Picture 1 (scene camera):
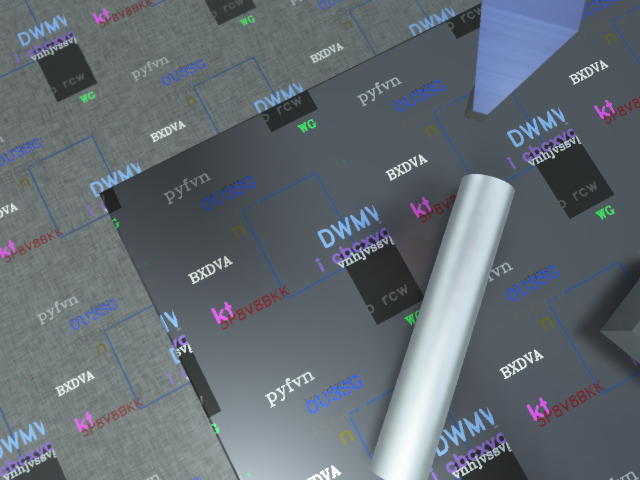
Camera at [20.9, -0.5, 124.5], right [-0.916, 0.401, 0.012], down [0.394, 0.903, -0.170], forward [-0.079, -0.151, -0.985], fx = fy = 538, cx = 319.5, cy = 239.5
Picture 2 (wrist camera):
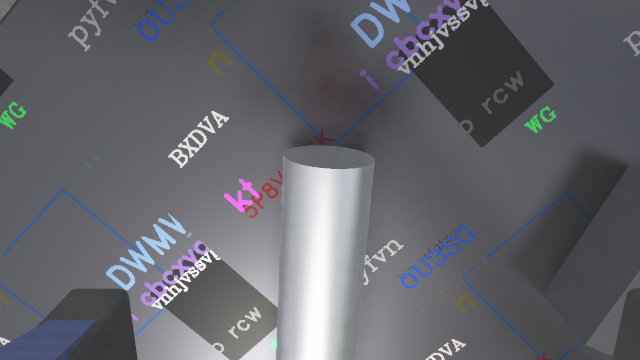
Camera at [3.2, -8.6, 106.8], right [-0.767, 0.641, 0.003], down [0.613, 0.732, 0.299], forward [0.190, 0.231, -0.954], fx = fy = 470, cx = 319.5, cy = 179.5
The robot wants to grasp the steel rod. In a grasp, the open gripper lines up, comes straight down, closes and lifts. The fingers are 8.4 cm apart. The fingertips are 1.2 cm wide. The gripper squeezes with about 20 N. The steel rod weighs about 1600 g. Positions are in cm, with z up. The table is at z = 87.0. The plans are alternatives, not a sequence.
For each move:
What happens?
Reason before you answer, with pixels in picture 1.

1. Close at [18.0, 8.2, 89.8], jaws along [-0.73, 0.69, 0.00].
Open fingertips: [347, 420] and [477, 468]
Their height above the table: 2.8 cm
Way in: clear.
The fingers overlap it by 0.8 cm from their tips.
They meet a corner or a slope.
That's too steep for friction to hold.
Answer: It slips out of the fingers as they lift.

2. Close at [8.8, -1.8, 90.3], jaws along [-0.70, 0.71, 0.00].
Open fingertips: [414, 214] and [536, 261]
Their height above the table: 3.3 cm
Way in: clear.
The fingers overlap it by 0.3 cm from their tips.
They meet a corner or a slope.
That's too steep for friction to hold.
Answer: It slips out of the fingers as they lift.
